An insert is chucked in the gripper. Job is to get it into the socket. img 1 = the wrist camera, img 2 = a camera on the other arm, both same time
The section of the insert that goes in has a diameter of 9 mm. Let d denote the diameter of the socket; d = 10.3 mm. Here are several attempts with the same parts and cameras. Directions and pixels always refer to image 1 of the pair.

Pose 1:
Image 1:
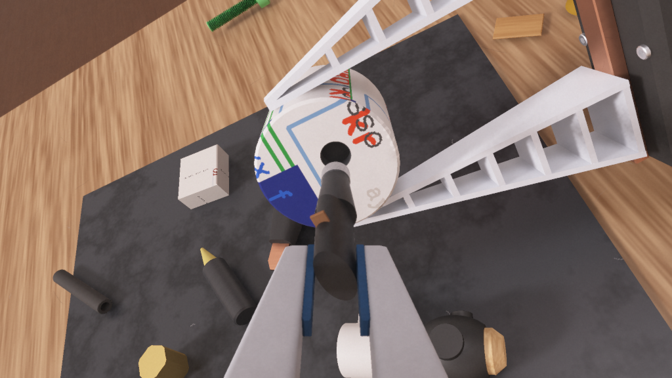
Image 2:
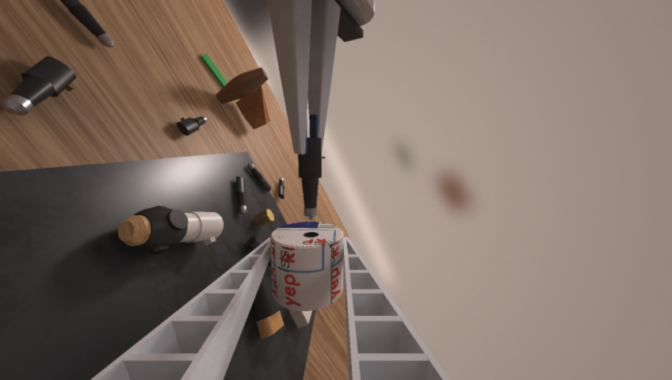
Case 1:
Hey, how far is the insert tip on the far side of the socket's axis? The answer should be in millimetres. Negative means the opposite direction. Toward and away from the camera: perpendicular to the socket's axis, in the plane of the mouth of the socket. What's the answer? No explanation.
0

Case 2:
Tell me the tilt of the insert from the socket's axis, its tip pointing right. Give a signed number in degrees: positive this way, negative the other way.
0

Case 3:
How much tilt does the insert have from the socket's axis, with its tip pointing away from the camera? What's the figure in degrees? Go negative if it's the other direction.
0
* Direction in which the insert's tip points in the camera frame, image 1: [0.00, -0.48, 0.88]

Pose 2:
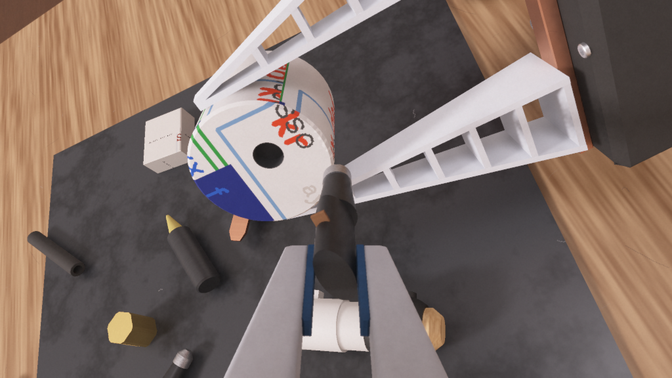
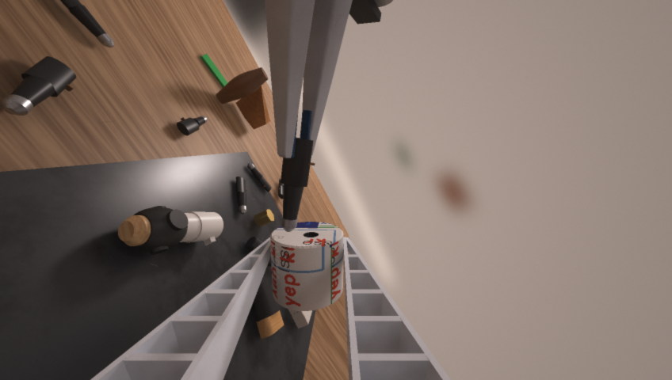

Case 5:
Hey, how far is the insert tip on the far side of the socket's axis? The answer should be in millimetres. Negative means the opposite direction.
-3

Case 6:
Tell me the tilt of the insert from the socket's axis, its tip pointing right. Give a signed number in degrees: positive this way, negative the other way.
2

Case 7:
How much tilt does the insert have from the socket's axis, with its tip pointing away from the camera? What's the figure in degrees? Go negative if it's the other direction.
10
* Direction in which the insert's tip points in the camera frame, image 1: [0.01, -0.46, 0.89]

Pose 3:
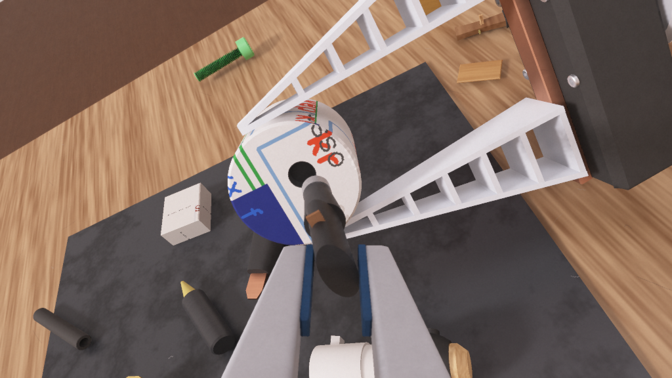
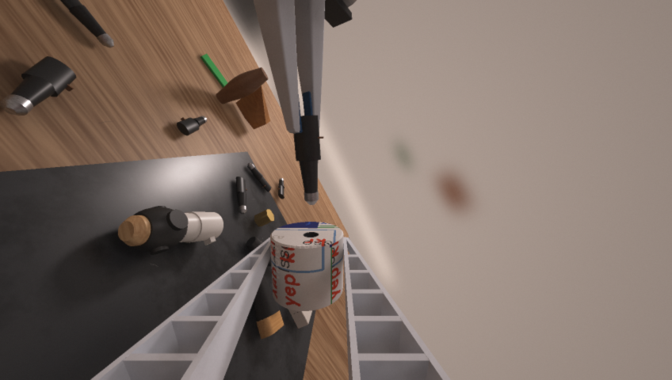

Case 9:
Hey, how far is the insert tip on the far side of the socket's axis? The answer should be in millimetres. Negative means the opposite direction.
-5

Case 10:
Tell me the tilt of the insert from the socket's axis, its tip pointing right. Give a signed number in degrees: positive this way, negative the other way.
-7

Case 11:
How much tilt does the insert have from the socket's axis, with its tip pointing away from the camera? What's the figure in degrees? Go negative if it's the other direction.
1
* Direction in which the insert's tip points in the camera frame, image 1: [-0.14, -0.37, 0.92]
